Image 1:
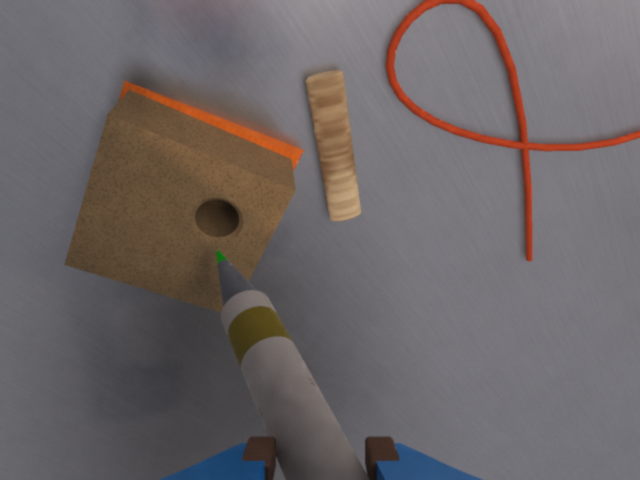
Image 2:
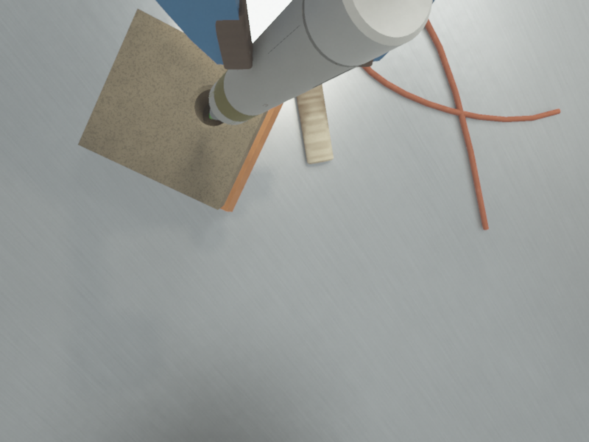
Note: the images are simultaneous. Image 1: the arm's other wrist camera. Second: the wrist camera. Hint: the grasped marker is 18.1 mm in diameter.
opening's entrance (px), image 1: (216, 220)
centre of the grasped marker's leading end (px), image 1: (218, 252)
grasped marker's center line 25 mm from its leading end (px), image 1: (233, 285)
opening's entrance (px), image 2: (212, 107)
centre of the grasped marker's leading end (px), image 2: (211, 116)
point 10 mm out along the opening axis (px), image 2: (209, 103)
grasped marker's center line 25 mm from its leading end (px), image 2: (222, 108)
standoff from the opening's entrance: 14 mm
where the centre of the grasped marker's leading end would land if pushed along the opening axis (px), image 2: (214, 120)
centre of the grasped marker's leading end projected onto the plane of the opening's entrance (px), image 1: (220, 234)
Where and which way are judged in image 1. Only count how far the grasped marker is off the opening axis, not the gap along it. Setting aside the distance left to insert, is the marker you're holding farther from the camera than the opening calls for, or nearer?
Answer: Farther
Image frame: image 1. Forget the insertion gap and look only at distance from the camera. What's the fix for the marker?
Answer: Move it toward the camera.
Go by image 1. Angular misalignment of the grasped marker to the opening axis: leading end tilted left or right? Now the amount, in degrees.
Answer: 18 deg left
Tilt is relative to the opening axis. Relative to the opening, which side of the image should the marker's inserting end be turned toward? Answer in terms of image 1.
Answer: Right
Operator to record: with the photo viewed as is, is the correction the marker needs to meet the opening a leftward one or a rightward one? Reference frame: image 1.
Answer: Leftward
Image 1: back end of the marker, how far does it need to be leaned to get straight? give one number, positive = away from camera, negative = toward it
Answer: +5°
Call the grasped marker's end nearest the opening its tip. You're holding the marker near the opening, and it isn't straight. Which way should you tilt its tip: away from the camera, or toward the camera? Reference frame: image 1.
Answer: toward
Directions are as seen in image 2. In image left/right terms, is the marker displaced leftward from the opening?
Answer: No
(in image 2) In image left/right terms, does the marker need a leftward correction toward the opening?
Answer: Yes
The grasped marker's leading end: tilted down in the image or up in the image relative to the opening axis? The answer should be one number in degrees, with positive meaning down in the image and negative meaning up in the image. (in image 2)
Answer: 0
